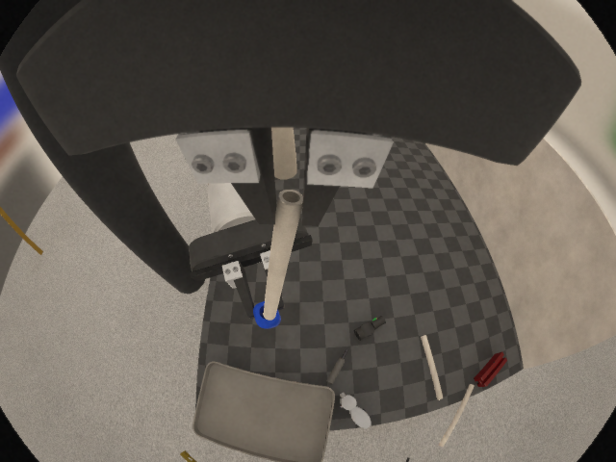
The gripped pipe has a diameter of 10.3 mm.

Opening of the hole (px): (266, 311)
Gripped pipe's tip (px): (269, 314)
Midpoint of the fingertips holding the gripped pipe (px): (289, 216)
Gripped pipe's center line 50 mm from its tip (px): (274, 285)
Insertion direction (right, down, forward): [-0.05, 0.45, 0.89]
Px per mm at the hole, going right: 1.2
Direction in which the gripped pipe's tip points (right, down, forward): [-0.21, 0.68, 0.71]
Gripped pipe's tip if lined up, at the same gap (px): (264, 310)
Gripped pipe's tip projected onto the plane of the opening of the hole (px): (270, 315)
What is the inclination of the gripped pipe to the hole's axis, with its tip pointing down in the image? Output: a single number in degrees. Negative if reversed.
17
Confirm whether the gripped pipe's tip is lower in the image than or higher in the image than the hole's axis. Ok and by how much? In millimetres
Lower, 3 mm
